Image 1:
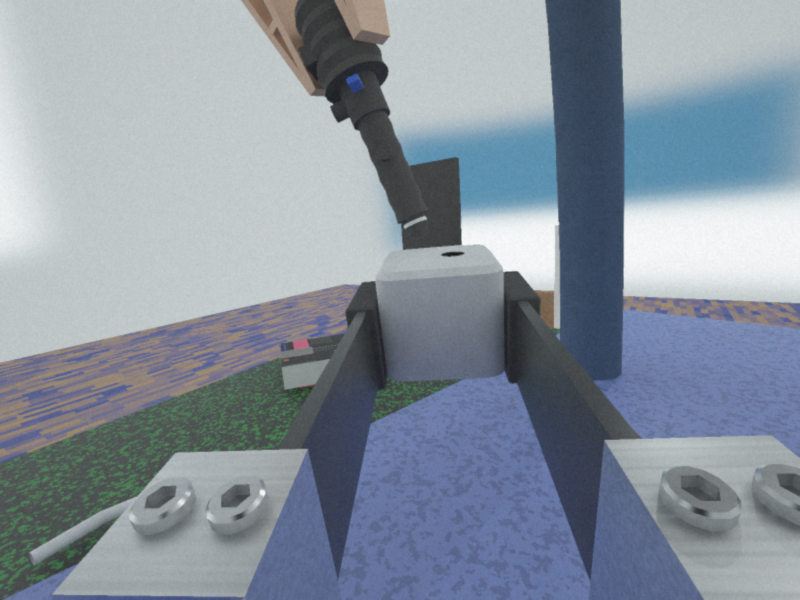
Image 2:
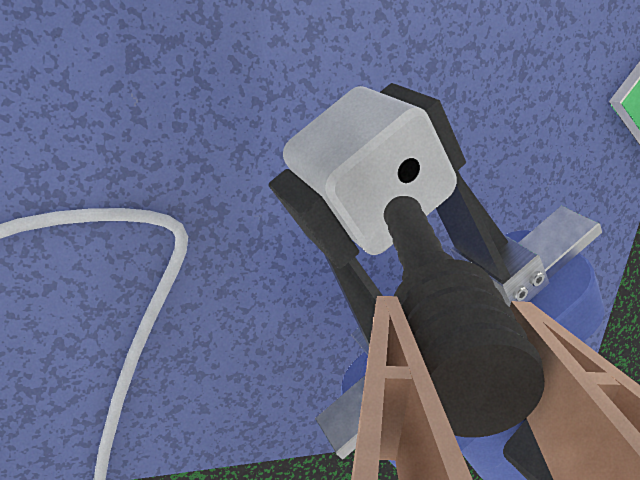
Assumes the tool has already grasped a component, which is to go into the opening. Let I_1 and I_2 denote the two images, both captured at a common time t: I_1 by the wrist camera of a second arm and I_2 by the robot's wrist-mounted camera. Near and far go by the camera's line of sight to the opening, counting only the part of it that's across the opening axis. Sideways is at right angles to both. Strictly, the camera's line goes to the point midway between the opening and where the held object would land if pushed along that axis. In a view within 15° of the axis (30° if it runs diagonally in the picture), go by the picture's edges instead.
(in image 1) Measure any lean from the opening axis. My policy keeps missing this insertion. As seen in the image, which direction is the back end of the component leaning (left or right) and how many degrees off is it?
Left, 19 degrees

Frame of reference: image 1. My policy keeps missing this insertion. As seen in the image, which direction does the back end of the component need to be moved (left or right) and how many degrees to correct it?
Right, 19 degrees

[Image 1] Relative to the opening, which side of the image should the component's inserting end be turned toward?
Left

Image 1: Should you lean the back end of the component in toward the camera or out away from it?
toward

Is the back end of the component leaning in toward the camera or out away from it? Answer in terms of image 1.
away

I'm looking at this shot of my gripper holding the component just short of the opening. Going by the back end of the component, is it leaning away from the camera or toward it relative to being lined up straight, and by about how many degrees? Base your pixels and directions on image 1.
Away from the camera, 12°

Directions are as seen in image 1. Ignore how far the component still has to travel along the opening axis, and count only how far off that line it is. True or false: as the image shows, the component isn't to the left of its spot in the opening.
False

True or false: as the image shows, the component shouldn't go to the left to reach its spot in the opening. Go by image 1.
True

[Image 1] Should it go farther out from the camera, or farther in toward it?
Farther out from the camera, 1 mm.
